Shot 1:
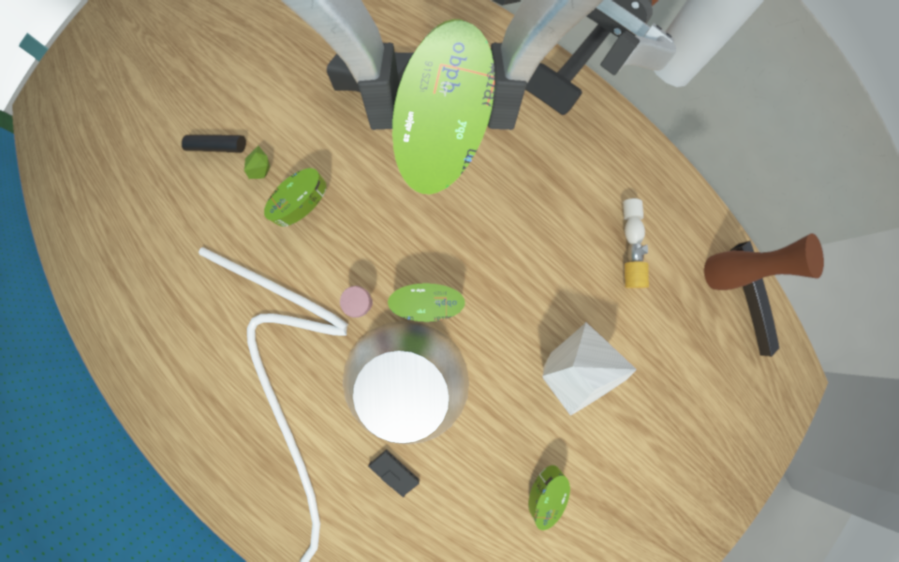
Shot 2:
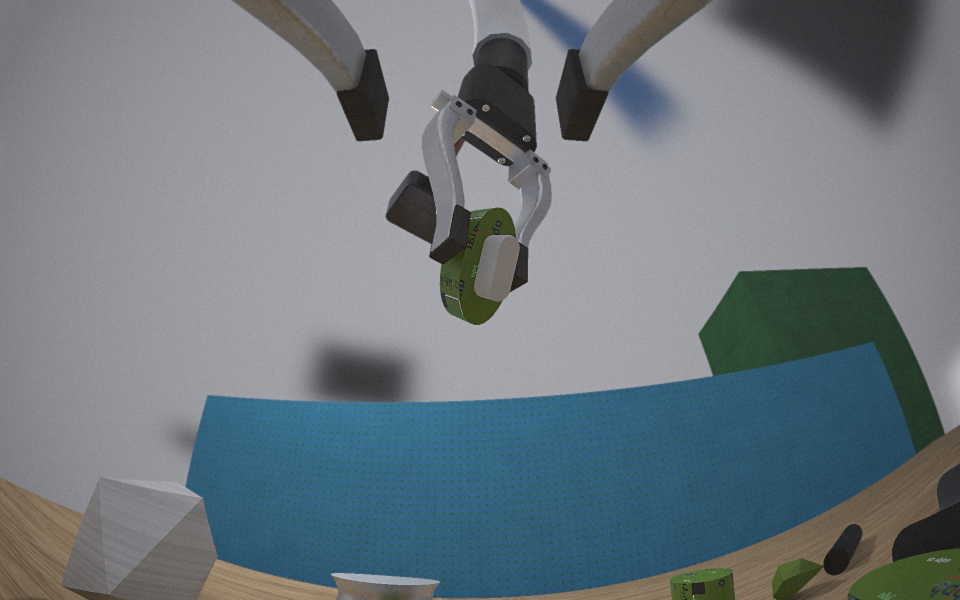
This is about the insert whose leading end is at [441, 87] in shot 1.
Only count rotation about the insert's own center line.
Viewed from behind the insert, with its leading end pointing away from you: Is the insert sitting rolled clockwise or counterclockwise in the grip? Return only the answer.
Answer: Clockwise
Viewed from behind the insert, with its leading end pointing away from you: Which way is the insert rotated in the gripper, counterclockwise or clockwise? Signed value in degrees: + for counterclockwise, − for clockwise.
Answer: -13
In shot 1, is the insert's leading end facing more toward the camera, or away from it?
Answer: Away
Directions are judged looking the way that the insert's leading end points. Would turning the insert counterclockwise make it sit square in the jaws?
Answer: Yes
